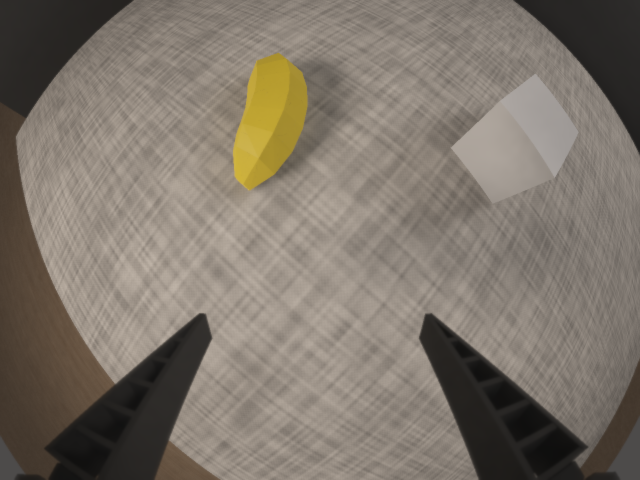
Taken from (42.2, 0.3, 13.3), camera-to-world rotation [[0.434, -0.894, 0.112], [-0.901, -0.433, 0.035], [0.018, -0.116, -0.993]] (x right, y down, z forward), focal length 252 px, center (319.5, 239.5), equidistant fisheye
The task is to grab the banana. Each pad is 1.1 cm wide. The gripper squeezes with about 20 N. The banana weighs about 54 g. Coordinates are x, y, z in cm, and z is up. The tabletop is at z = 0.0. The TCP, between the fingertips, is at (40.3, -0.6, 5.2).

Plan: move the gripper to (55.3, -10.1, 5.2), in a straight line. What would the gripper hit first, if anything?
The block

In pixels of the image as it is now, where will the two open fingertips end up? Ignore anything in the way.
(531, 122) and (590, 149)
